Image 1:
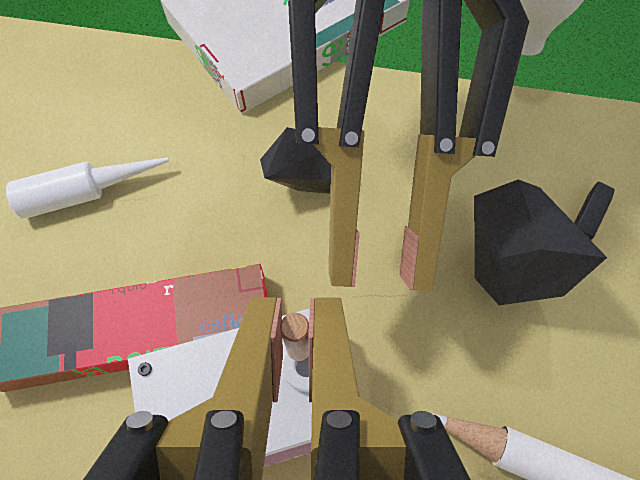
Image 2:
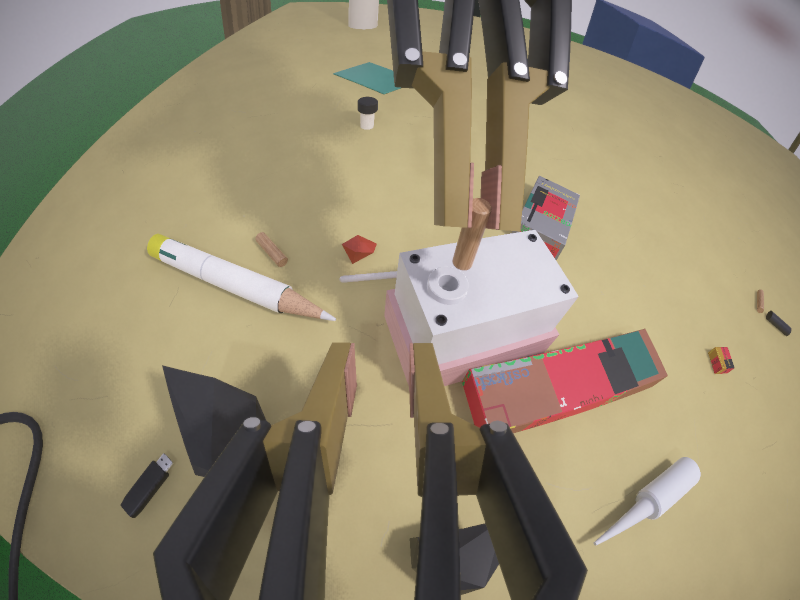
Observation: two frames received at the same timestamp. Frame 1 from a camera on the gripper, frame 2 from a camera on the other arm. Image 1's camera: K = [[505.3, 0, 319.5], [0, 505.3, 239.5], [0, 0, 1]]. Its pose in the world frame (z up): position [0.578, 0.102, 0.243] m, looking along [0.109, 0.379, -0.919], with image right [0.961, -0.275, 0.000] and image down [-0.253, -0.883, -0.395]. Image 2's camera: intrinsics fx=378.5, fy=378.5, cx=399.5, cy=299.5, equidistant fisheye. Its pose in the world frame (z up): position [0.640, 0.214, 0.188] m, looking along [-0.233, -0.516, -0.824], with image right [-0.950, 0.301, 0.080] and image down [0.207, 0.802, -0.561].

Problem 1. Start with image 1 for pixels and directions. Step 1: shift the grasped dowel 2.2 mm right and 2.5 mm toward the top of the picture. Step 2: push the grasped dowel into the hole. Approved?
No. That move goes the wrong way. Shift the grasped dowel 2.2 mm right and 2.5 mm toward the bottom of the picture. Then slide it straight in.
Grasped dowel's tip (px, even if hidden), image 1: [299, 348]
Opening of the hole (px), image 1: [306, 364]
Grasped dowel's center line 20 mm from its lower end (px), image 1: [296, 335]
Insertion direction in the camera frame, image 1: [0.00, 0.39, 0.92]
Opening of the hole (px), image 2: [448, 282]
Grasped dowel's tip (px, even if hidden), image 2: [462, 263]
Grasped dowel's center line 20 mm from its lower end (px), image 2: [473, 227]
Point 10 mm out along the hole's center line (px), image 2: [453, 267]
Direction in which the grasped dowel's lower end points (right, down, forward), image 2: [-0.08, 0.56, 0.82]
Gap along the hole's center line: 15.7 mm
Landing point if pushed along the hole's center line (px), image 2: [454, 287]
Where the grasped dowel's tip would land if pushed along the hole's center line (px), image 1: [300, 357]

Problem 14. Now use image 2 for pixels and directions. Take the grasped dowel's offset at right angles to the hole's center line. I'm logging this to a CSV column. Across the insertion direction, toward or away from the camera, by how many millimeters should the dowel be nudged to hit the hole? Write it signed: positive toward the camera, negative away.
-1.6

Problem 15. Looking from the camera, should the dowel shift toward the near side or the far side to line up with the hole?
Far side
